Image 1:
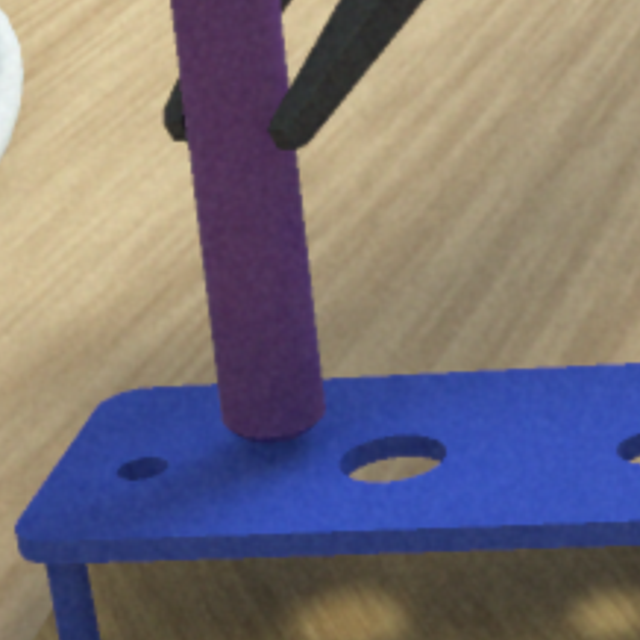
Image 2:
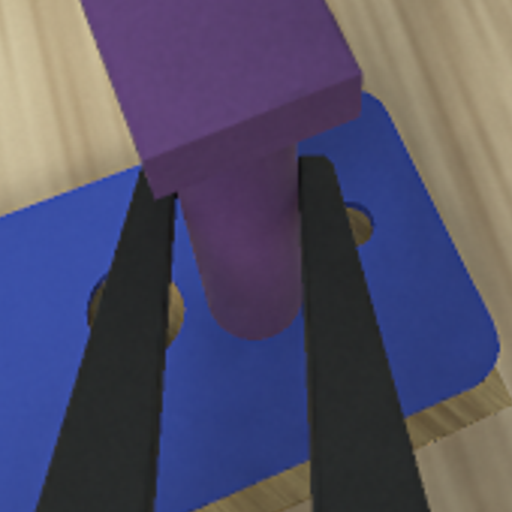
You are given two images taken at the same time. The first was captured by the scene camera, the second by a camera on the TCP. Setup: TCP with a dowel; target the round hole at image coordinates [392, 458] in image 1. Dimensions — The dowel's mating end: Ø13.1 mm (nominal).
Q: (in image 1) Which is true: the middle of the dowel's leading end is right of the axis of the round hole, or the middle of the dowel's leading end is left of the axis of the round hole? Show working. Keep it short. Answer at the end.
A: Tip at [275, 425], round hole at [392, 458]
Gap along the axis ≈ 2.9 mm
Pushed straight in, it lands at [278, 446]
Its miss has a component of 110.8 px left
Scale that way ≈ 8.08 px/mm
Offset = 110.8 / 8.08 = 13.7 mm
Answer: left

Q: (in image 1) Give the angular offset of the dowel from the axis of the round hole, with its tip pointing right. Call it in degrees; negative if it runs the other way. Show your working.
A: Tip at [275, 425]
50 mm back along its center line: [230, 45]
If it were straight, that would be at [213, 42]
The difference has a component of 16.7 px right
At about 8.3 px/mm, that's 16.7 / 8.3 = 2.0 mm
Its back end leans asin(2.0 / 50) = 2° that way, so its tip points left
Answer: -2

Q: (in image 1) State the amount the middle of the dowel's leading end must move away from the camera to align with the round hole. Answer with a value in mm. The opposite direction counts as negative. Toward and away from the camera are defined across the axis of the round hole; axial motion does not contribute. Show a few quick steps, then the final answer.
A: Image 1: tip at [275, 425], round hole at [392, 458]
Image 2: tip at [255, 293], round hole at [135, 310]
Let g be the gap along the axis, d the offset away from image 1's camera, and s the offset to the right in image 1
s ≈ -13.7 mm
In image 1 it looks 6.1 mm out along the axis: 0.92 g + 0.4 d + 0.01 s = 6.1
In image 2 it looks -2.3 mm out along the axis: 0.26 g - 0.9 d - 0.35 s = -2.3
Solving: g = 3.0 mm, d = 8.7 mm
Answer: -8.7

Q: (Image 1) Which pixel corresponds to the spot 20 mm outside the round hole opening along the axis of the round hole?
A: [369, 304]

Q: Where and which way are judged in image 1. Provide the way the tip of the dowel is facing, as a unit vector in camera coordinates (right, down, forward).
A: [0.11, 0.95, 0.28]

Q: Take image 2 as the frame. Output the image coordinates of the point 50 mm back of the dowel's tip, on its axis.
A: [232, 149]

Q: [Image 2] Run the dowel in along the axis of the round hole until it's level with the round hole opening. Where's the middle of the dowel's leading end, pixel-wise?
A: [254, 299]
